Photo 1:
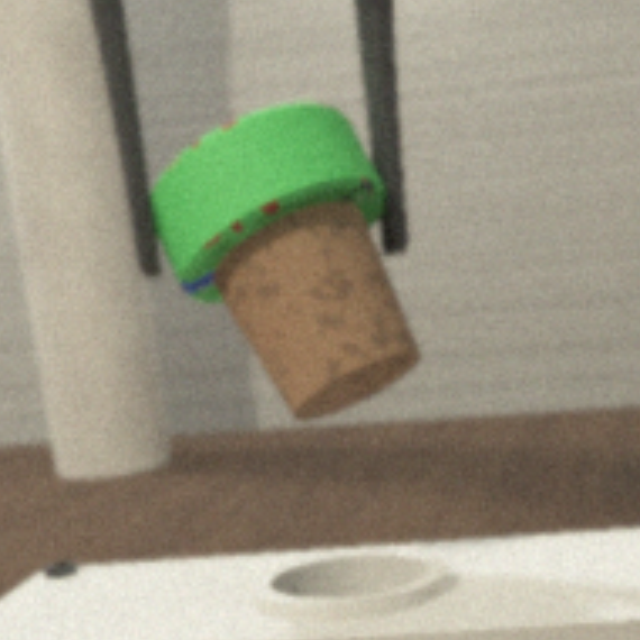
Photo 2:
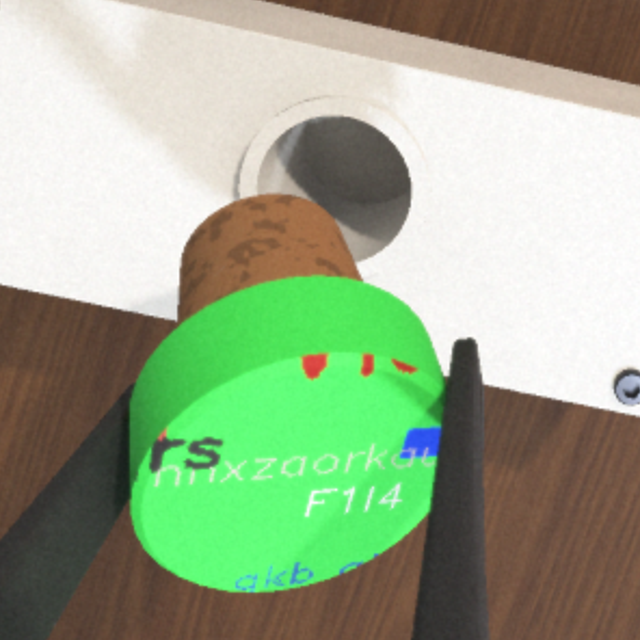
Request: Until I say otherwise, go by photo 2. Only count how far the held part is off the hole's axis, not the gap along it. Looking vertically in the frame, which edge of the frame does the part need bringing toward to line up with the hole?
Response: The top edge
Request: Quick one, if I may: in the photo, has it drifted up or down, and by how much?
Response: Down, 1.8 mm
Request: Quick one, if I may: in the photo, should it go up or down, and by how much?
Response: Up, 1.8 mm
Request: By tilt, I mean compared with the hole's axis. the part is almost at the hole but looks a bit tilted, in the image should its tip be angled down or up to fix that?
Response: its tip should be angled down.
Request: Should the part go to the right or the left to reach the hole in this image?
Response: The right
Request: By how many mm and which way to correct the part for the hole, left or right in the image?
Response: 4.5 mm right
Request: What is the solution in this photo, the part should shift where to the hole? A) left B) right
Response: B
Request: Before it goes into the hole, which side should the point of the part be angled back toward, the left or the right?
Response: It should be angled back toward the right.
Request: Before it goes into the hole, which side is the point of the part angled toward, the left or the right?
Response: It's angled toward the left.
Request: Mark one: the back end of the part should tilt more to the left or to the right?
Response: left
